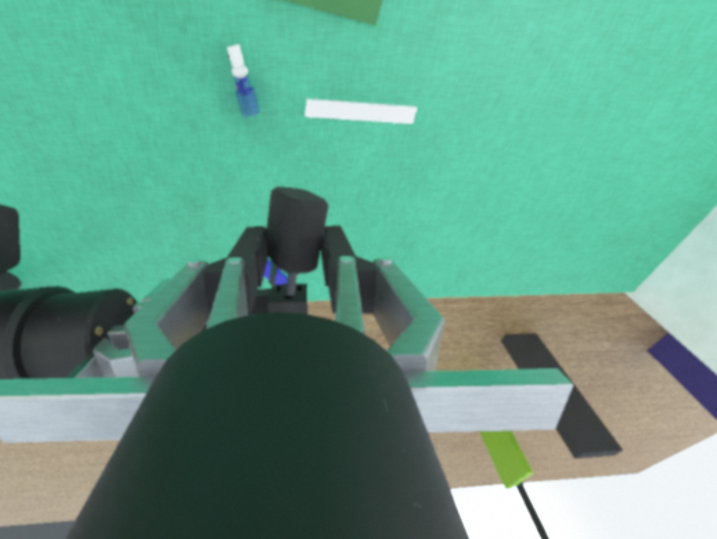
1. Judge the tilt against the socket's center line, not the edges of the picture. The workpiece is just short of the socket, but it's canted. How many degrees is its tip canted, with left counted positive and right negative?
+9°
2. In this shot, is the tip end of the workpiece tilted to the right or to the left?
It's tilted to the left.
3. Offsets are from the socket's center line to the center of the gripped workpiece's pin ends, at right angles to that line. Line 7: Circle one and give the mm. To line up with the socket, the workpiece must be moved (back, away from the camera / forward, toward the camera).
Back, away from the camera, 12.1 mm
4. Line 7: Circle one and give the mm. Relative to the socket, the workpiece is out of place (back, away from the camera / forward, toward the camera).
Forward, toward the camera, 12.1 mm
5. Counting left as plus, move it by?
-1.8 mm
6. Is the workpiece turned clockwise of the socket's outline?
No.
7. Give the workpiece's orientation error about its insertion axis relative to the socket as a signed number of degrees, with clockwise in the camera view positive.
-25°
